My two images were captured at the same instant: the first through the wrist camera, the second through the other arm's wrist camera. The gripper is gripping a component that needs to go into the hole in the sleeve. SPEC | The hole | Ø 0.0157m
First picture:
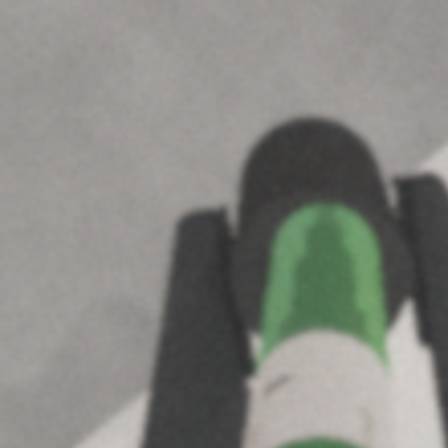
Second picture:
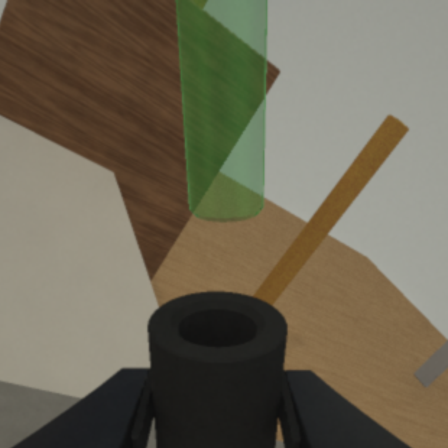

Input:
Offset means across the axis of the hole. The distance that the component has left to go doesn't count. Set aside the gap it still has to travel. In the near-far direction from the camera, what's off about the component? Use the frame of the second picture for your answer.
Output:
It's too far from the camera.
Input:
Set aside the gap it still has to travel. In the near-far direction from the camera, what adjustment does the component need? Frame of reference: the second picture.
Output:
Move it nearer the camera.
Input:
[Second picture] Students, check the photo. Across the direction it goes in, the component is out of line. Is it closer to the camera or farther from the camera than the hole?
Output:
Farther
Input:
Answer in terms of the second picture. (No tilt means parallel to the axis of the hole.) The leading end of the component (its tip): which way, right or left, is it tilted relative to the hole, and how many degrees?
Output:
Right, 3°
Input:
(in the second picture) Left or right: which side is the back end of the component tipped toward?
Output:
Left
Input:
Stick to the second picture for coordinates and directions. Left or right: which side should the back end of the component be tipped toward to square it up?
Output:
Right
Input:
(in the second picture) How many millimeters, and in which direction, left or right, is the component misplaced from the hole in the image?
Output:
1.3 mm, right
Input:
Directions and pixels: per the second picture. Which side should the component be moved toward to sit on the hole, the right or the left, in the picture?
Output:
left
